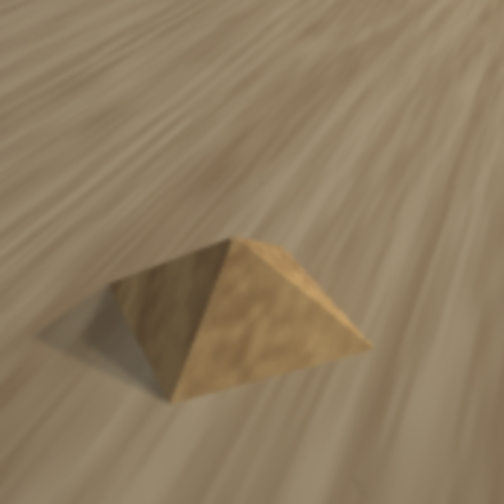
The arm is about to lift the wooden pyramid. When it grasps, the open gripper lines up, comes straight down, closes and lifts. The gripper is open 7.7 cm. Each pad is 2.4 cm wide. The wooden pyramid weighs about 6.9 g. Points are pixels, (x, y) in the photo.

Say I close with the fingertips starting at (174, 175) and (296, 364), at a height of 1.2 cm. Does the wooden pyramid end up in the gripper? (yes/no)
no
